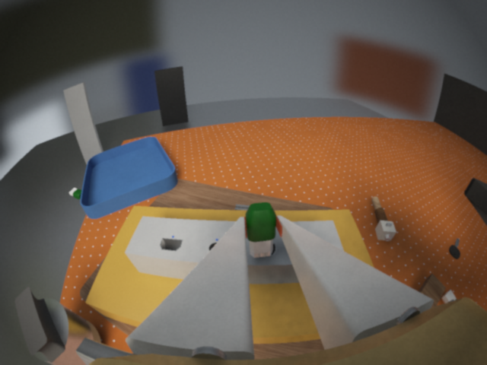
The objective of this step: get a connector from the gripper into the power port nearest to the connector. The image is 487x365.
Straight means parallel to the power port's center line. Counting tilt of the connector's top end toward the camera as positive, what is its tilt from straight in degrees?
-10°
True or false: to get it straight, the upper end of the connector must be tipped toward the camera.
True
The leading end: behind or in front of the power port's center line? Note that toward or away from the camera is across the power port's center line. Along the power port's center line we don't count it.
in front
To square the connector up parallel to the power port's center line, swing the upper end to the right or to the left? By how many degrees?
4° right
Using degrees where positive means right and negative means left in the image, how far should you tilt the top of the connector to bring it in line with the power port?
4°
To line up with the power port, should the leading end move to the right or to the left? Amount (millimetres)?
2.0 mm right
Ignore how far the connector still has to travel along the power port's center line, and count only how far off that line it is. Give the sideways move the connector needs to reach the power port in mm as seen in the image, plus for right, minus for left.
+2.0 mm
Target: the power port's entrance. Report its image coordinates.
(264, 249)
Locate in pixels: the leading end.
(261, 252)
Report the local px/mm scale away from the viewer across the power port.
1.1
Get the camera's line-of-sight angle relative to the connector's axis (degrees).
44
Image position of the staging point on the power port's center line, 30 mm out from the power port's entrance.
(267, 221)
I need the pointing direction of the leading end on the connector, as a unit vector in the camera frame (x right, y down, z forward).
[0.06, 0.90, 0.43]
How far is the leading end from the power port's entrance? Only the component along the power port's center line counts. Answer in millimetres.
3.3 mm
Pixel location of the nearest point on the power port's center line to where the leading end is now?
(264, 246)
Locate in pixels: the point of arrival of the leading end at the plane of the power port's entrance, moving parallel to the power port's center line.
(260, 255)
